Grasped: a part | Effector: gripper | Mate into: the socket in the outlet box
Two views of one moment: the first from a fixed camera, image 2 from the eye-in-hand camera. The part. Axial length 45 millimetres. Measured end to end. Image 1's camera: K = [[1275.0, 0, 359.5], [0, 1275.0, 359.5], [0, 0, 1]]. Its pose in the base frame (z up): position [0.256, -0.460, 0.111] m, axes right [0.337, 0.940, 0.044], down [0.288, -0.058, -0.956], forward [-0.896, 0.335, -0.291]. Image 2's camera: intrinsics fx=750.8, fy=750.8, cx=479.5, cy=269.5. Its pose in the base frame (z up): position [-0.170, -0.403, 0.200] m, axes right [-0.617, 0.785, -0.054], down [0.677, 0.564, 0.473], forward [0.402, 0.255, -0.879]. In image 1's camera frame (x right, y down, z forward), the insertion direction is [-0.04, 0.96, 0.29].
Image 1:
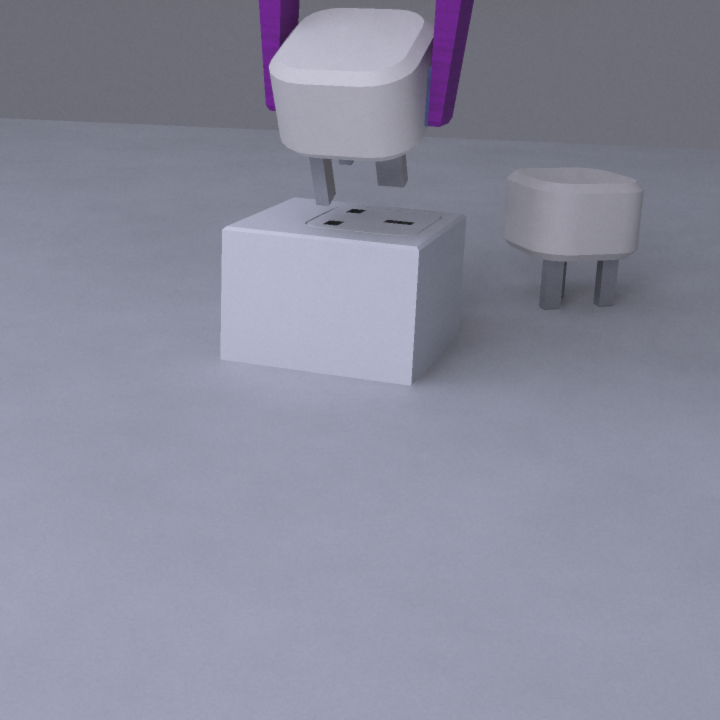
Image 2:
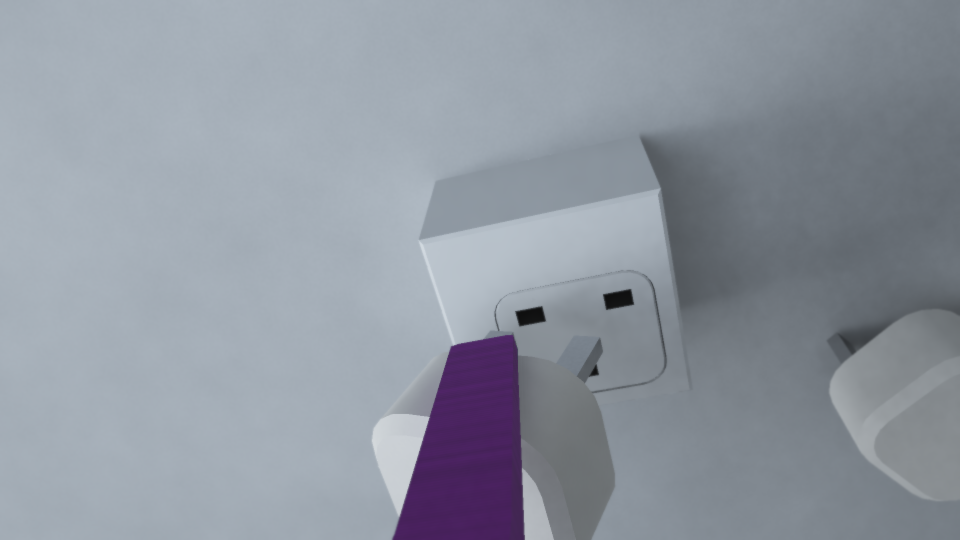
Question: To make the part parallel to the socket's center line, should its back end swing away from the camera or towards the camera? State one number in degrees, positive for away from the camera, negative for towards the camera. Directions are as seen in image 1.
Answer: 23.0
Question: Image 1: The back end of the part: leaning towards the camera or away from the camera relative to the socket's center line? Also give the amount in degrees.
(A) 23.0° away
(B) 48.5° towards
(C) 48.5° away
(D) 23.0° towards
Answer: D
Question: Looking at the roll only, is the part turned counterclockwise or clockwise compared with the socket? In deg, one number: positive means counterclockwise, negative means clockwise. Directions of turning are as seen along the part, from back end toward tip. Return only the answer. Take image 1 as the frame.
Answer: 0.0
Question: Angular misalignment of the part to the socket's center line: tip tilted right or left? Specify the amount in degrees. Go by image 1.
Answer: Right, 8.0°
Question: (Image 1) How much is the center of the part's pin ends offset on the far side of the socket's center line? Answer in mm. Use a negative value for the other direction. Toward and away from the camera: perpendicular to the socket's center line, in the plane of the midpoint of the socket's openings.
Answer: -7.0
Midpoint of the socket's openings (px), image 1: [375, 219]
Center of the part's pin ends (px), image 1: [368, 182]
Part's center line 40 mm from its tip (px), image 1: [353, 56]
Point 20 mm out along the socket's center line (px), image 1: [378, 153]
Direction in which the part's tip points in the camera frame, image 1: [0.10, 0.77, 0.63]
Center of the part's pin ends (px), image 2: [553, 372]
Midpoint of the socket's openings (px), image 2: [581, 339]
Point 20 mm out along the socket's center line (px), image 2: [587, 387]
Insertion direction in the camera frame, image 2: [0.05, -0.47, 0.88]
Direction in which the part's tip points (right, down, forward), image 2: [0.45, -0.49, 0.74]
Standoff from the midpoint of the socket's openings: 12.4 mm
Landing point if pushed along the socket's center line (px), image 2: [552, 343]
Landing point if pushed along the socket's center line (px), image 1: [366, 223]
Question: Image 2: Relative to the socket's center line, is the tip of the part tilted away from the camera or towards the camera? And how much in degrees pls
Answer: Towards, 1.9°
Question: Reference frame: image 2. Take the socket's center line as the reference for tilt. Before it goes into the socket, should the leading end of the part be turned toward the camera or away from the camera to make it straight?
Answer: away
